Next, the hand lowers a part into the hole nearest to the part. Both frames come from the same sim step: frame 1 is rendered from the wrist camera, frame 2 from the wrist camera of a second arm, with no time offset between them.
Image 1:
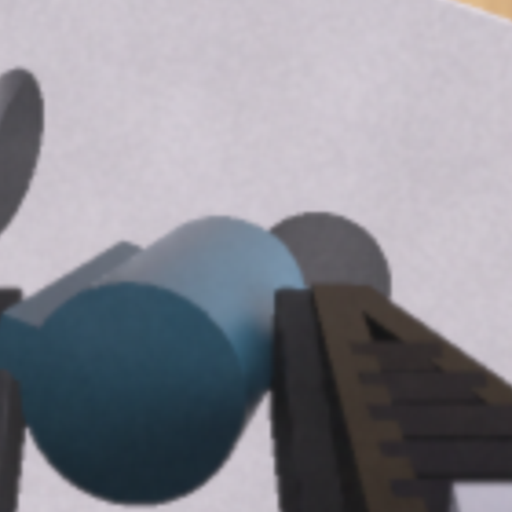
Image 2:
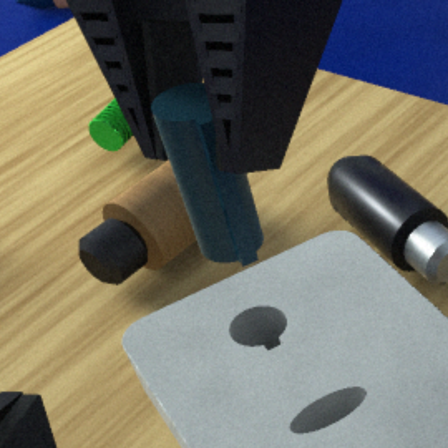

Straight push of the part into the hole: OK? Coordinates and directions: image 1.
Not yet. Move the part 4.6 mm right and 3.3 mm down in the image. Then push it straight in.
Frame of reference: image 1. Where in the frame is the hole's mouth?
(317, 284)
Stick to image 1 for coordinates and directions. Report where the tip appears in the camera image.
(220, 301)
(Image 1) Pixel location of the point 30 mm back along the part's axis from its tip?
(136, 390)
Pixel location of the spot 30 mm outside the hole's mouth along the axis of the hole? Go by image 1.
(278, 349)
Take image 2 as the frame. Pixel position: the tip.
(232, 242)
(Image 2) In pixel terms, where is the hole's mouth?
(258, 325)
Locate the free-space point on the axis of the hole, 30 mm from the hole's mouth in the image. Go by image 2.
(226, 222)
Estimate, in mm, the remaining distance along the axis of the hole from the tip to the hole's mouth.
29.0 mm
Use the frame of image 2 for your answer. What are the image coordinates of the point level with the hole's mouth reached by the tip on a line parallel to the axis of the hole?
(262, 341)
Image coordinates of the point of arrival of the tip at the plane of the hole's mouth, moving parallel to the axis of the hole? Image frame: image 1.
(268, 248)
